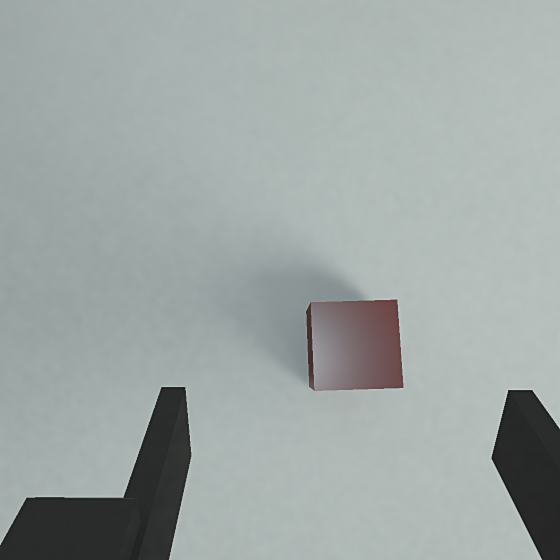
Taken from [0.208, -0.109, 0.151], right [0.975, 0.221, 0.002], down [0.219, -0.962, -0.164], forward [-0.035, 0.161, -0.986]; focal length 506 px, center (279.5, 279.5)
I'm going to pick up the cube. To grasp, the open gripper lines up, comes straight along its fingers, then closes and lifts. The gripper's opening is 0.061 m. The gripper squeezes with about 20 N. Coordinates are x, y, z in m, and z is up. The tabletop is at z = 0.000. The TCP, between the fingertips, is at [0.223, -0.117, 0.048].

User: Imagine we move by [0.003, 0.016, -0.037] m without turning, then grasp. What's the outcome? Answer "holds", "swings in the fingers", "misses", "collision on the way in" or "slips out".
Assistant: holds

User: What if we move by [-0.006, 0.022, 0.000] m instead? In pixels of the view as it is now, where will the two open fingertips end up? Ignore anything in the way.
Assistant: [186, 303] and [484, 306]
